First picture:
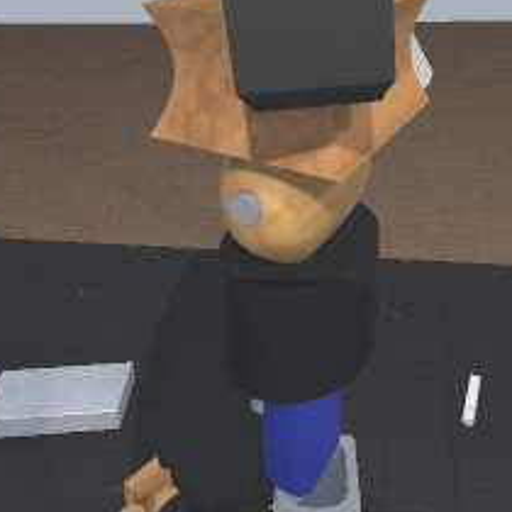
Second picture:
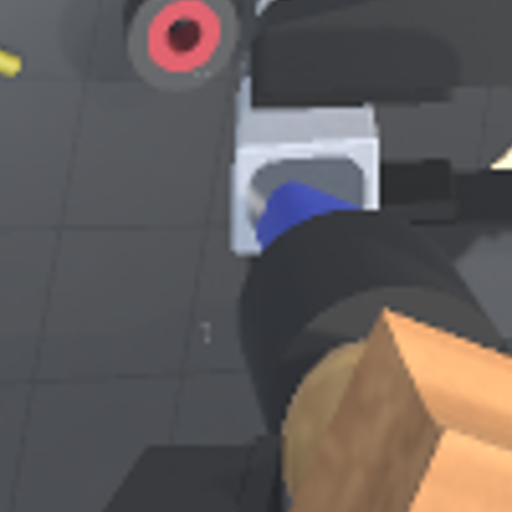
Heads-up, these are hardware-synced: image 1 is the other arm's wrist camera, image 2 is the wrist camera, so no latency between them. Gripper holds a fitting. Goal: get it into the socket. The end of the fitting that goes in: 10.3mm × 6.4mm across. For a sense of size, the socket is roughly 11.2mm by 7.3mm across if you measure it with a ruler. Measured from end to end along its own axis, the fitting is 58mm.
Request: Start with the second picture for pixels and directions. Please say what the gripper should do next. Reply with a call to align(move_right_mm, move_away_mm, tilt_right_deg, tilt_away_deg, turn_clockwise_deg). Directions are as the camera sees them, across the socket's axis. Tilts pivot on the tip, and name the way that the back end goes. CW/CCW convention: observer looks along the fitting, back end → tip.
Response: align(0.1, -1.5, -11, -1, -28)
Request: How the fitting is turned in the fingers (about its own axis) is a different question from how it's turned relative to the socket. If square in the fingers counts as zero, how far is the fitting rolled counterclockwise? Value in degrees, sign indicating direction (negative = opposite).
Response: -29
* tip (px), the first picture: [304, 464]
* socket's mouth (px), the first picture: [316, 471]
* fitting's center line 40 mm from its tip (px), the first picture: [300, 159]
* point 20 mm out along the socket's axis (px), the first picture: [316, 311]
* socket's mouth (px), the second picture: [306, 197]
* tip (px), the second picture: [307, 218]
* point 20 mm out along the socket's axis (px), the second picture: [311, 307]
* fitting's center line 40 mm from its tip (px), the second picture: [434, 481]
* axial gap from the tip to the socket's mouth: 1.0 mm
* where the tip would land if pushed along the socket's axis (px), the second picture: [307, 214]
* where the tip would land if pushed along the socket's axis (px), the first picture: [304, 471]
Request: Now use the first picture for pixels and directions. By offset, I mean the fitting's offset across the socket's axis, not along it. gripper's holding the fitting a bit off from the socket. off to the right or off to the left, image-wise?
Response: to the left
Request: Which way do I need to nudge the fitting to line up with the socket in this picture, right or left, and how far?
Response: Right, 1.5 mm
